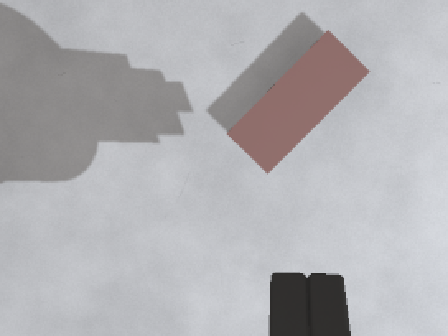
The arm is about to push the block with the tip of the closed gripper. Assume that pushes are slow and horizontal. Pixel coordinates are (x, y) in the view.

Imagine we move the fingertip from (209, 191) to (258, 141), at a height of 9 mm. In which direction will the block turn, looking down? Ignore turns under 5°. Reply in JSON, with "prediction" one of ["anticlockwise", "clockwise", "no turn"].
{"prediction": "no turn"}
